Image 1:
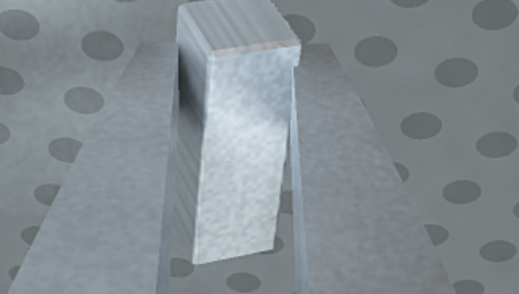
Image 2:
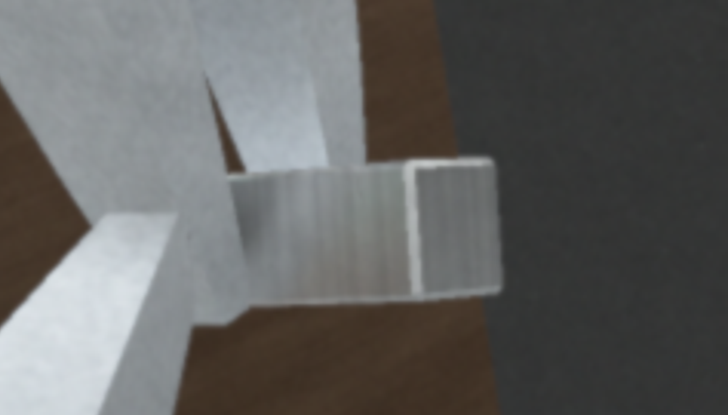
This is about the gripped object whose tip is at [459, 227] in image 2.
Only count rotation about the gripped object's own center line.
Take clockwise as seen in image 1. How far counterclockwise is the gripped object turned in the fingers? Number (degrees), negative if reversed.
21
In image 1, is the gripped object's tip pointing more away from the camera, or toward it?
Away
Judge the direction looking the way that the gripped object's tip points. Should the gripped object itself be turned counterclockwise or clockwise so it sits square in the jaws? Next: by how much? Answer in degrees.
Clockwise, 21 deg
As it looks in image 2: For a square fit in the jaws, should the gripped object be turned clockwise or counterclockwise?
Counterclockwise
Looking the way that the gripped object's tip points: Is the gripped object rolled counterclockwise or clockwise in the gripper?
Counterclockwise
